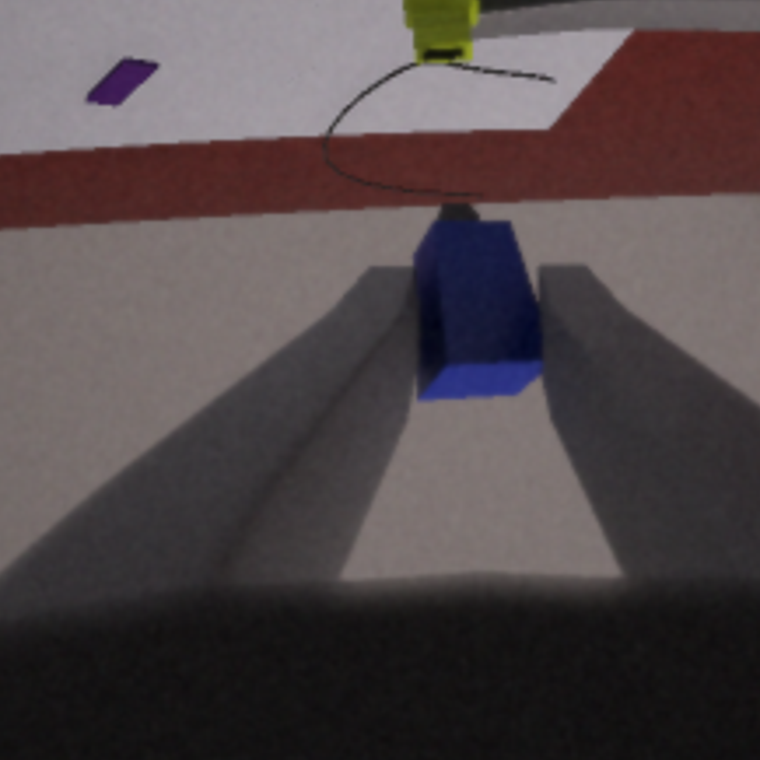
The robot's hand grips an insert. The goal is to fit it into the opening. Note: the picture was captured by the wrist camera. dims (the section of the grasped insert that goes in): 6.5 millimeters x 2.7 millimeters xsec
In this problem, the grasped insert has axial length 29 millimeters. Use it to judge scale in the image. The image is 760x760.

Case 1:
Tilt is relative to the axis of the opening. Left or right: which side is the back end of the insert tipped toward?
Right

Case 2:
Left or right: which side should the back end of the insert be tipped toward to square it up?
Left

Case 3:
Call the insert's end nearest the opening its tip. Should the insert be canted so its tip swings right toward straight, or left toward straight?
Right

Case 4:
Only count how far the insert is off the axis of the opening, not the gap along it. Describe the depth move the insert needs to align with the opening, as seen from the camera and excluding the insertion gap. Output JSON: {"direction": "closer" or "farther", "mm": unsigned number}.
{"direction": "closer", "mm": 7}
